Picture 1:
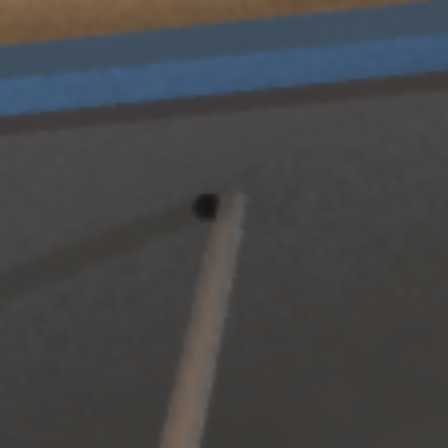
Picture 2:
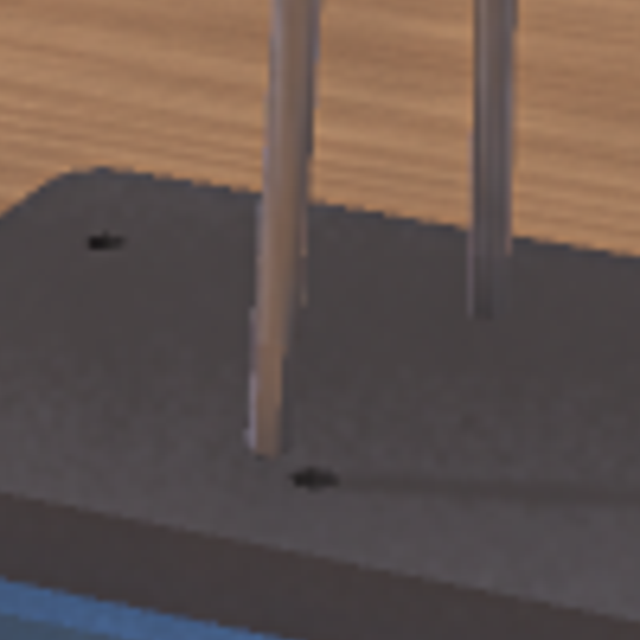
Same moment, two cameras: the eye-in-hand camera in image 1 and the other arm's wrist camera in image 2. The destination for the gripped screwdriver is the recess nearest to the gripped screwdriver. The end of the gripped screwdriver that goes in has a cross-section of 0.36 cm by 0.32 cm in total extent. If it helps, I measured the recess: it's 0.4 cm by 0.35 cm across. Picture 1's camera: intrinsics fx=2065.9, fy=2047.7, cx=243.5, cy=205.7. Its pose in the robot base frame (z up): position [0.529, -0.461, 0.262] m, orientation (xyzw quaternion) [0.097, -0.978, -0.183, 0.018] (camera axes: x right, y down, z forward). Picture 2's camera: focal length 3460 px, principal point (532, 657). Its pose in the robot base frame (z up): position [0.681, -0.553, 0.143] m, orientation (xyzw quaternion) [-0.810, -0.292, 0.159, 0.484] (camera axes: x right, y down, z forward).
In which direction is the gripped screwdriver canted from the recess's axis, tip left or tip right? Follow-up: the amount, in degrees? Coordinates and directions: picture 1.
4° right
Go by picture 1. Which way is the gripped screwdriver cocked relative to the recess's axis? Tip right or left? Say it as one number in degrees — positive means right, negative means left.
+4
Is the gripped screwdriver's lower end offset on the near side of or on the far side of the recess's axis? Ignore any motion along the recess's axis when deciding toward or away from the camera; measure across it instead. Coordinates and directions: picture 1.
Near side
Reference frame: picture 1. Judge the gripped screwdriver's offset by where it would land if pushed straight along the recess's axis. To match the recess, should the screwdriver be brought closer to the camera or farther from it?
Farther
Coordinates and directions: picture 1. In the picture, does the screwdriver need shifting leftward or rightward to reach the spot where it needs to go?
It needs shifting leftward.
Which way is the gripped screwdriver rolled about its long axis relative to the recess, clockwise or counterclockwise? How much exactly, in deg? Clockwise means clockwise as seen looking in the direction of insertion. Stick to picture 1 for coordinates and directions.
Unclear from this view: probably between 7° counterclockwise and 42° counterclockwise. A closer look or another angle would help.
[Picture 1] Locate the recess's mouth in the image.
(207, 207)
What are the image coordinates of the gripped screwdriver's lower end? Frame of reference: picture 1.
(232, 201)
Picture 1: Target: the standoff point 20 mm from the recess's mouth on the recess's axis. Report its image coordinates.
(205, 270)
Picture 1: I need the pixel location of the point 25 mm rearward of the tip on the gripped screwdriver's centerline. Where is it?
(214, 283)
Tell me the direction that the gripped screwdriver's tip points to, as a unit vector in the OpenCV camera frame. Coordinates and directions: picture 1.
[0.07, -0.37, 0.93]
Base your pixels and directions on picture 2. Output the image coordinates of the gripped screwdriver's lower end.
(269, 449)
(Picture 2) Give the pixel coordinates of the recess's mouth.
(314, 478)
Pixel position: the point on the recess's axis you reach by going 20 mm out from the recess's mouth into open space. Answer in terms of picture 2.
(313, 243)
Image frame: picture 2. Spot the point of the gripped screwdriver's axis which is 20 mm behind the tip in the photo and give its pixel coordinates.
(284, 215)
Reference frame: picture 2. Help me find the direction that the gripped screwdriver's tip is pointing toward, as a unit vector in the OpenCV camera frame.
[-0.09, 0.86, 0.50]
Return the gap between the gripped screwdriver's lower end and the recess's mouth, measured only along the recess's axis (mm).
2.5
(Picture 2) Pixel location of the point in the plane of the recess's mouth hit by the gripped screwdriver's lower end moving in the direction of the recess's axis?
(269, 478)
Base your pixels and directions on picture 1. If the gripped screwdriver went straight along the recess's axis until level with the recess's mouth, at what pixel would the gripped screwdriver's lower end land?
(232, 194)
